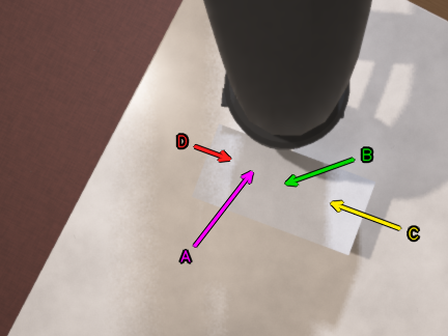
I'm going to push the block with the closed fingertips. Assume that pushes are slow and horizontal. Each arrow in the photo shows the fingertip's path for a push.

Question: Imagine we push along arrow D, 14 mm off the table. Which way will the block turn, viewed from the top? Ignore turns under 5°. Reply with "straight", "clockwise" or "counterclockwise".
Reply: straight
